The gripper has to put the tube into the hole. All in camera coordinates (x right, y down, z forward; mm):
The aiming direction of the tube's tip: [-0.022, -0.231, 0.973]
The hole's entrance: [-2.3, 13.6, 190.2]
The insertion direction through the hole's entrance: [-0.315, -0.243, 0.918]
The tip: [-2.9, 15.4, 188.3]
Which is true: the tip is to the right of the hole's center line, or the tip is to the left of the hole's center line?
Left

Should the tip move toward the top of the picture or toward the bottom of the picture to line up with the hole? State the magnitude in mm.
1.3 mm up

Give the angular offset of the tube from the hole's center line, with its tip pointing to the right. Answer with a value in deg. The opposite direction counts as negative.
17
